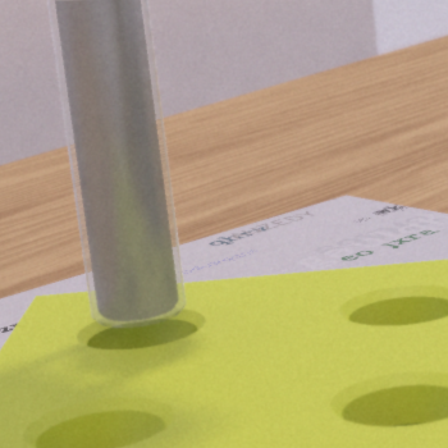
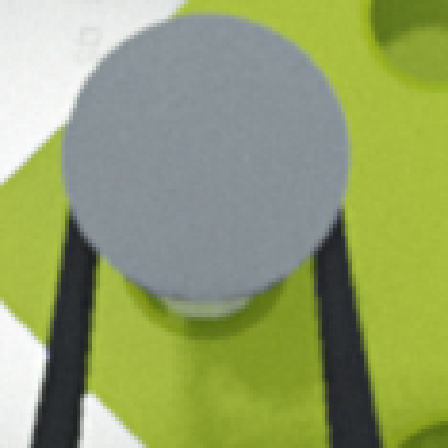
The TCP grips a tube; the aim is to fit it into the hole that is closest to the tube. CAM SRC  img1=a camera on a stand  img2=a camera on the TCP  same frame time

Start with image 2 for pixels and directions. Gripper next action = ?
It's lined up and straight, so slide it straight in.
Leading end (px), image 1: [139, 314]
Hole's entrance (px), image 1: [141, 328]
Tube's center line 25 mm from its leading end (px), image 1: [120, 171]
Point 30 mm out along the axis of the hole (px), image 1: [118, 157]
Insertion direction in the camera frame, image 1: [0.10, 0.97, 0.22]
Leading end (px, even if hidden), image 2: [205, 254]
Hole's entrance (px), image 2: [205, 255]
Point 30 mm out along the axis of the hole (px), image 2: [205, 239]
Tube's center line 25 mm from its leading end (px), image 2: [205, 241]
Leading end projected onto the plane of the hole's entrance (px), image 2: [205, 255]
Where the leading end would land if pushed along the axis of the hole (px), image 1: [141, 328]
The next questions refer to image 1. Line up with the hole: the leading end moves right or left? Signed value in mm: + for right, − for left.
0.0
